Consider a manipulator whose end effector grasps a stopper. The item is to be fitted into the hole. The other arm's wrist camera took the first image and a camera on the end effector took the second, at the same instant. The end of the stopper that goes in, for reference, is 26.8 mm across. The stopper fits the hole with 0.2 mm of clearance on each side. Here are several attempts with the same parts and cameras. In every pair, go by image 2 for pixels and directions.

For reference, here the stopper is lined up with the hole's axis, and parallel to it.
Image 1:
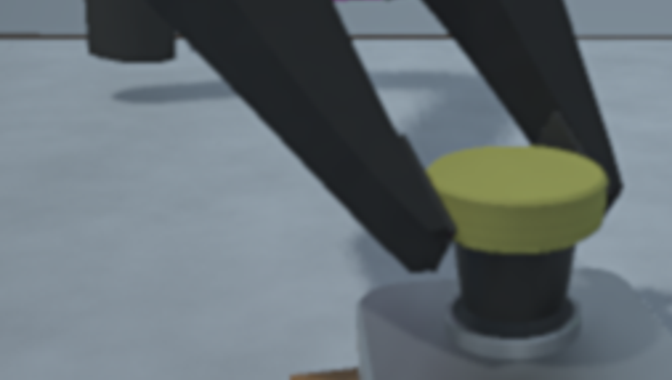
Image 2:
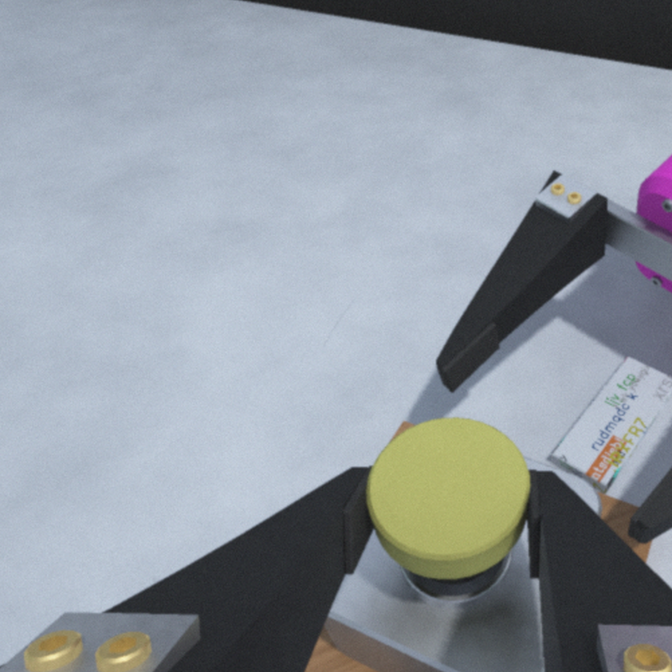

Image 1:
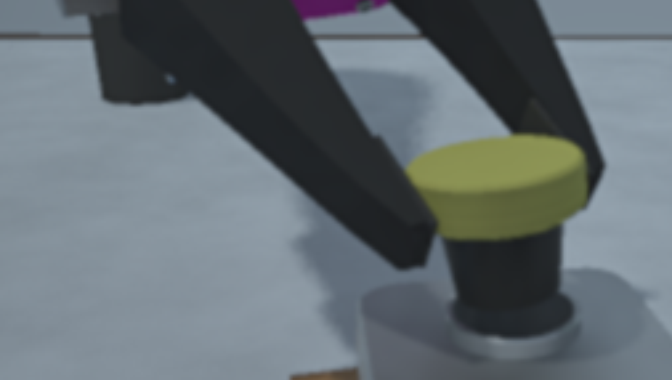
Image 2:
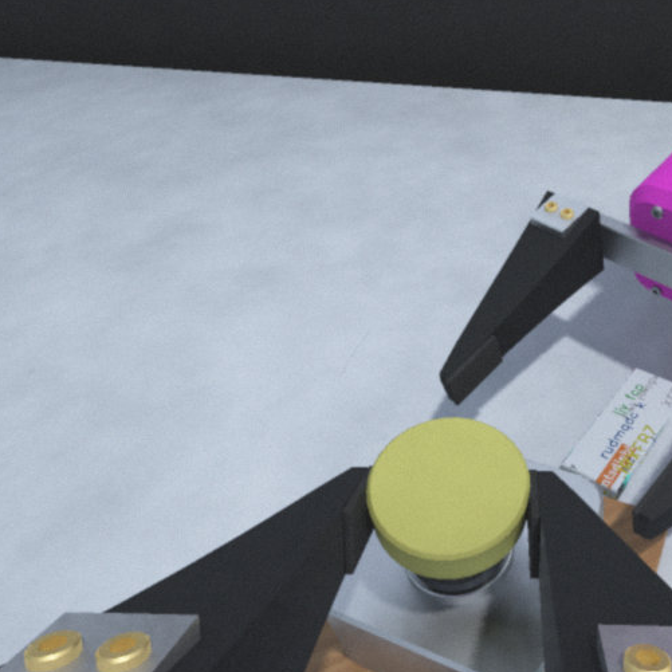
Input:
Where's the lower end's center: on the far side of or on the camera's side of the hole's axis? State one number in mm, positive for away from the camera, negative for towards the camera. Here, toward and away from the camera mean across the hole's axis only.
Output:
-2

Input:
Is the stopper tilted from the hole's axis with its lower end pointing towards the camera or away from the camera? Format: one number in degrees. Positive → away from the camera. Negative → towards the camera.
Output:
+5.9

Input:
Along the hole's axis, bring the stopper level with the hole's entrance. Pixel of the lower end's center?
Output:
[457, 549]

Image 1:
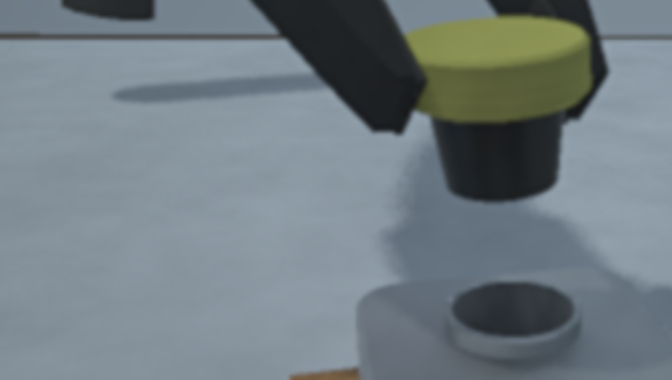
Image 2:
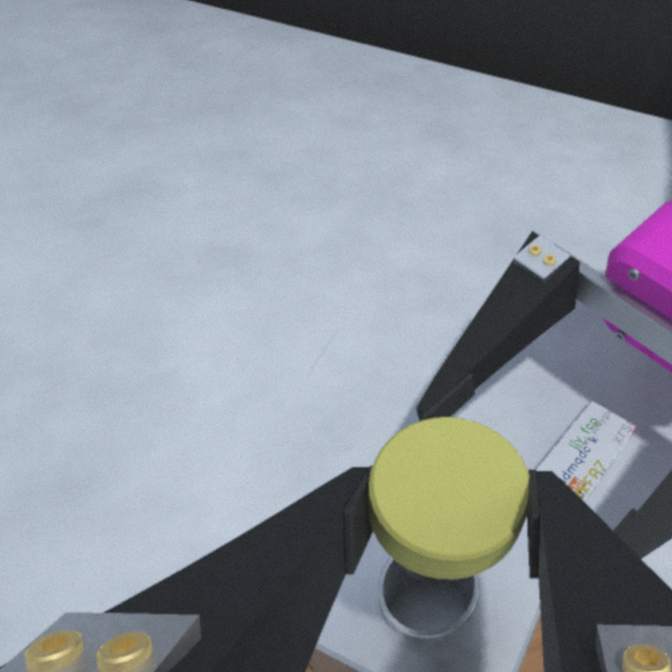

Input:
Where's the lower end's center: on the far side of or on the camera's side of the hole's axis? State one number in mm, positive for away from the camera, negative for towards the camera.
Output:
-1

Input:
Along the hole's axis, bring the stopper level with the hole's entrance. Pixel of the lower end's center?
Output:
[438, 587]

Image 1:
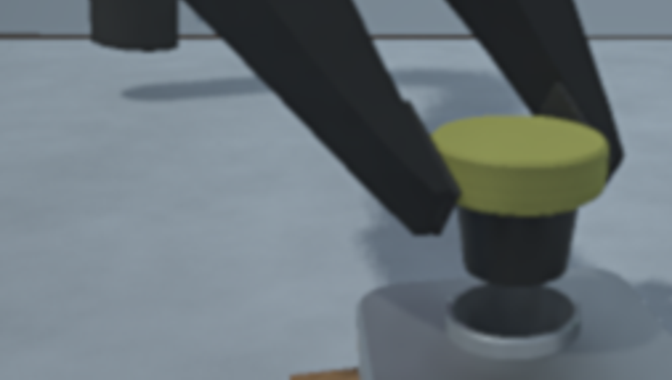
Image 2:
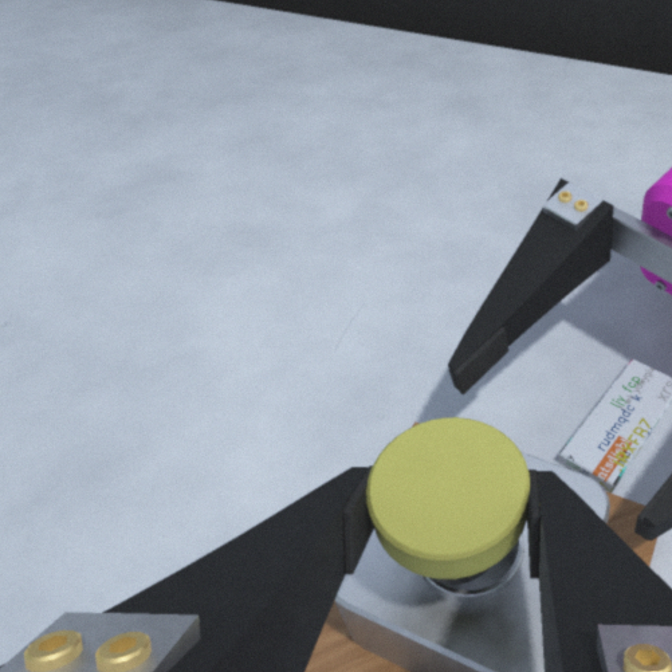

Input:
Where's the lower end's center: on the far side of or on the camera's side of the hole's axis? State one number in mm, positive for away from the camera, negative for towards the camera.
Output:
-3

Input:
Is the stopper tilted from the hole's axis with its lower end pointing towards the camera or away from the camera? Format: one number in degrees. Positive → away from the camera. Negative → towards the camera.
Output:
-0.1

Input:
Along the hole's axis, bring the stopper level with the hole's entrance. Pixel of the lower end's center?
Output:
[457, 554]

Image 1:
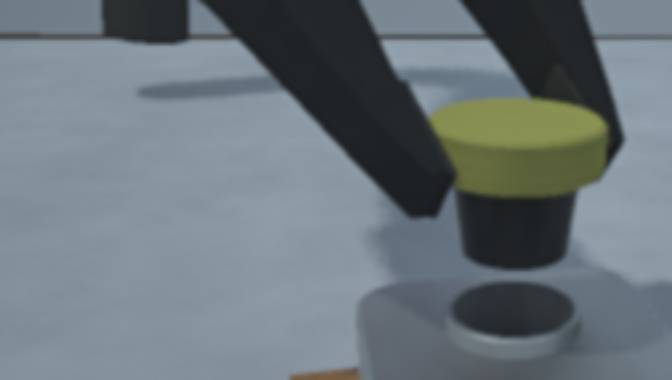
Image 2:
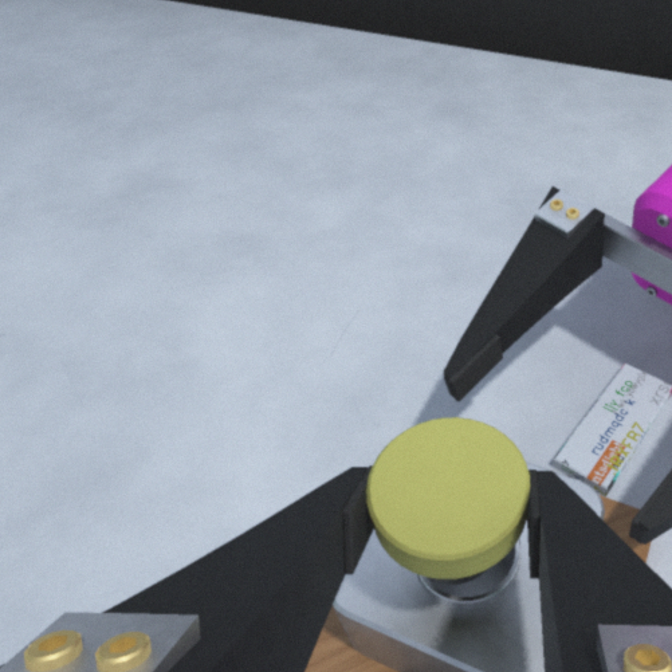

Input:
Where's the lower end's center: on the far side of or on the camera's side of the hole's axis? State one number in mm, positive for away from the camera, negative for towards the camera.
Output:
-3

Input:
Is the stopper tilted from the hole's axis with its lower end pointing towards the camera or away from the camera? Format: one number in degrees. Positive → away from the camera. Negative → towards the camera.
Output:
0.0

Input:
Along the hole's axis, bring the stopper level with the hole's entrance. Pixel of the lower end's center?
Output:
[457, 561]
